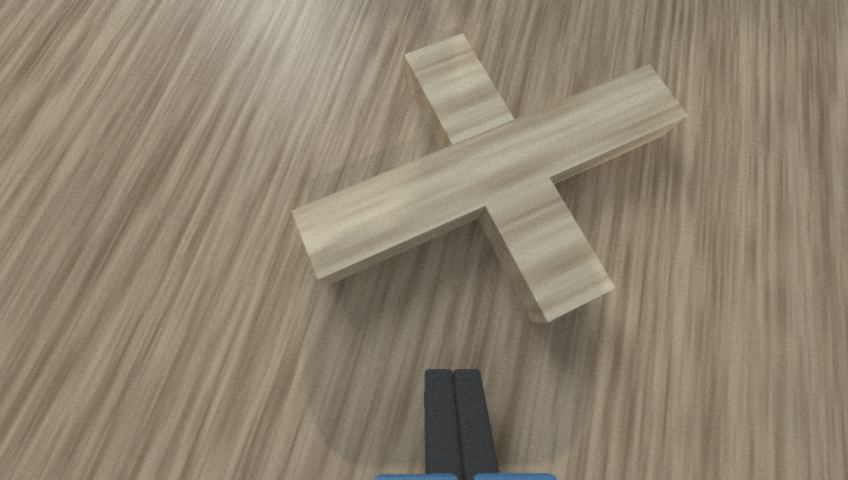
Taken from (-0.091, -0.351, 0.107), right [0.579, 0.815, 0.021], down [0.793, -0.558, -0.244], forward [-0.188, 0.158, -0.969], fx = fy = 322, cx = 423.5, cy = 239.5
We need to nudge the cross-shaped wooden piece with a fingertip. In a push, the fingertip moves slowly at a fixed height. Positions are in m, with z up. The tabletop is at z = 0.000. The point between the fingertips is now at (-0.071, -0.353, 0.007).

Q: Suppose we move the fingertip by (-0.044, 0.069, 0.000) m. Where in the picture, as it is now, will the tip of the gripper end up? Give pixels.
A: (535, 149)

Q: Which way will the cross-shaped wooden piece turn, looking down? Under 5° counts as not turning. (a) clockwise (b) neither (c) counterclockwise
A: c
